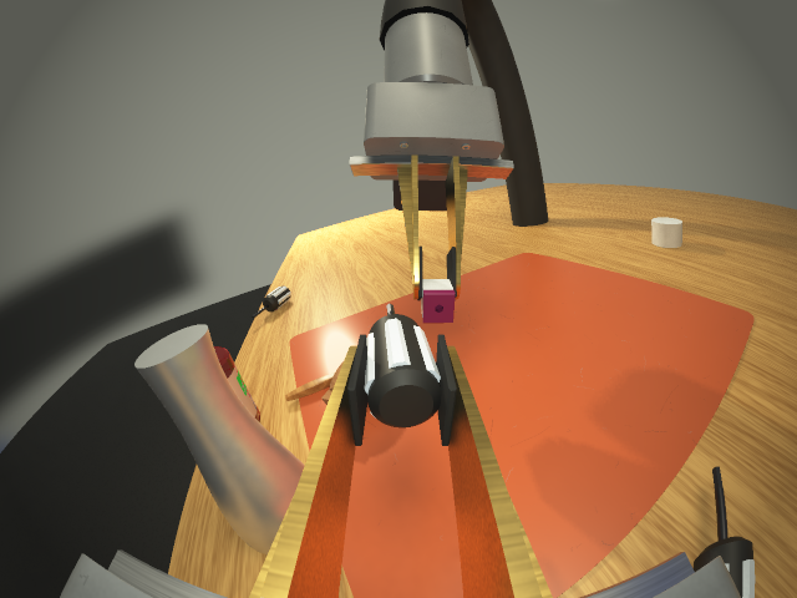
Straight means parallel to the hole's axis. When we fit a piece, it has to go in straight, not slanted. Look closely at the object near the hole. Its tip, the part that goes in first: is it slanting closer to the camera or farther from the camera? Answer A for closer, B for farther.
B

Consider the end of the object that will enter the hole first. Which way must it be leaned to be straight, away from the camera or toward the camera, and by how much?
Toward the camera, 2°

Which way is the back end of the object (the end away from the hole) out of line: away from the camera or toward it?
Toward it

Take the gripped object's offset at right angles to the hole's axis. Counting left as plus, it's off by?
24.0 mm

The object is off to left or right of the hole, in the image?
Left

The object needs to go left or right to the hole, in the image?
Right

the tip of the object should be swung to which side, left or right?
right

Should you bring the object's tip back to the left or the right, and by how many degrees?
The right, 6°

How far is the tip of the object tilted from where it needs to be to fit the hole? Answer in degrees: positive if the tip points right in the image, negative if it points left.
-6°

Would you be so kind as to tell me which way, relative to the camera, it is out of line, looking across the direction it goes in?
Toward the camera

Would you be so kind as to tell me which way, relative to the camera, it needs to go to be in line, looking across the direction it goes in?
Away from the camera

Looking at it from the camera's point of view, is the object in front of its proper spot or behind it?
front
